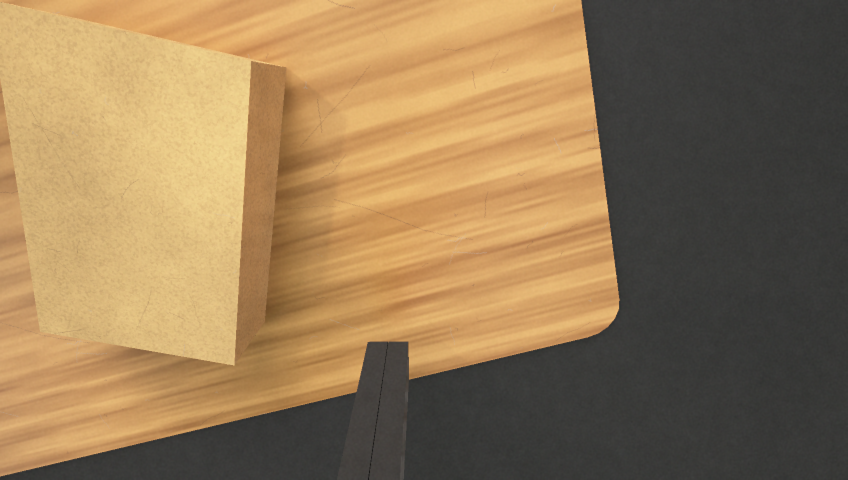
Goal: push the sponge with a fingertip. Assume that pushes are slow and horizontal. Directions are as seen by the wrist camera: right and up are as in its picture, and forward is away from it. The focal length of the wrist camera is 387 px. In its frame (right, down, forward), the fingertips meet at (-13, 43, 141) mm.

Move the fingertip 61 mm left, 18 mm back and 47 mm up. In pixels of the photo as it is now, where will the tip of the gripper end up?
(191, 227)

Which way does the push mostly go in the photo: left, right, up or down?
left

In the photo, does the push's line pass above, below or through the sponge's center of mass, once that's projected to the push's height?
Through it

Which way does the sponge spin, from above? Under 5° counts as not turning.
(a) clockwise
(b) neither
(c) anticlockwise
b
